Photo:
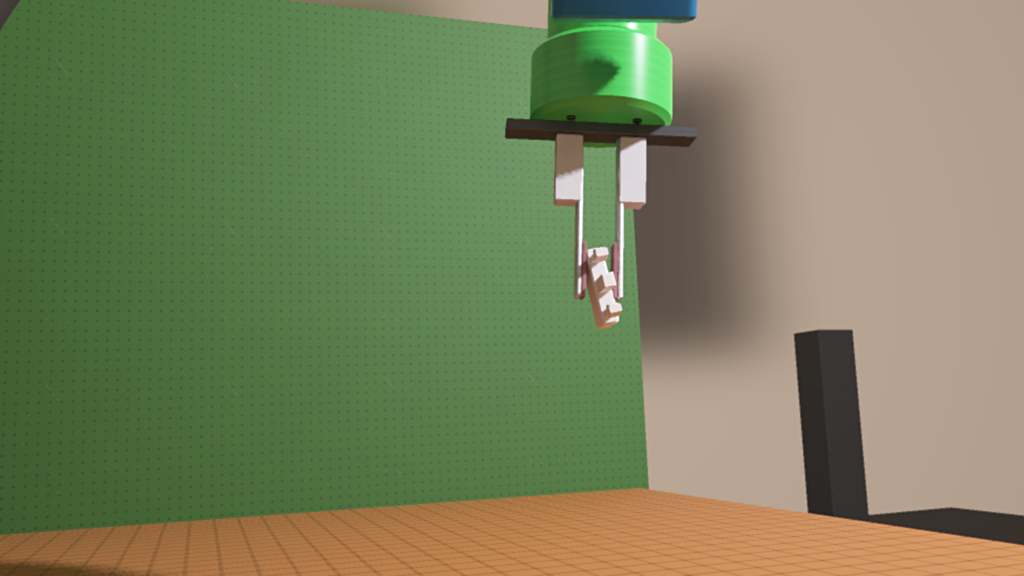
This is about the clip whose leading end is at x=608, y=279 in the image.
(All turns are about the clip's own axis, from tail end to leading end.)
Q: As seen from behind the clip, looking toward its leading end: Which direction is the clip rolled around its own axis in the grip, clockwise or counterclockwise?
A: clockwise

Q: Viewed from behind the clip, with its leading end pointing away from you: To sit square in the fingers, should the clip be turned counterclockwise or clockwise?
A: counterclockwise

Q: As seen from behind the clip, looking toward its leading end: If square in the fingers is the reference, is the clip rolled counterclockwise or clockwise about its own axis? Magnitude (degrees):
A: clockwise, 14°
